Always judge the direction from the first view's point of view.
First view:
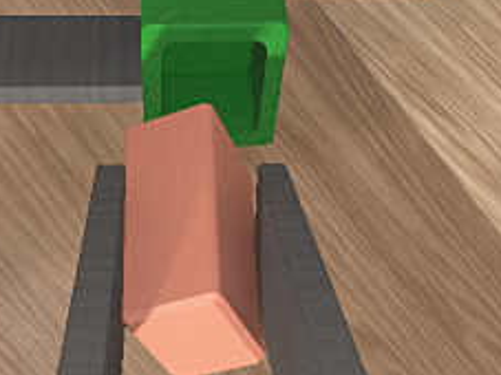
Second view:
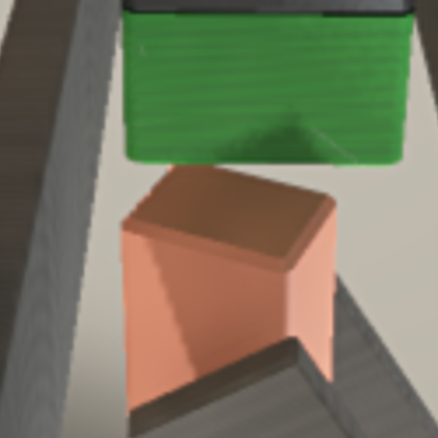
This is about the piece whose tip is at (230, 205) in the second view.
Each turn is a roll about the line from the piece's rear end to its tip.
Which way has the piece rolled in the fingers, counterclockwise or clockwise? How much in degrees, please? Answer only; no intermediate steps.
Counterclockwise, 24.5 degrees

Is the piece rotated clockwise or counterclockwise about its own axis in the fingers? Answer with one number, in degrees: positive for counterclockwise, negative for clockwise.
24.5
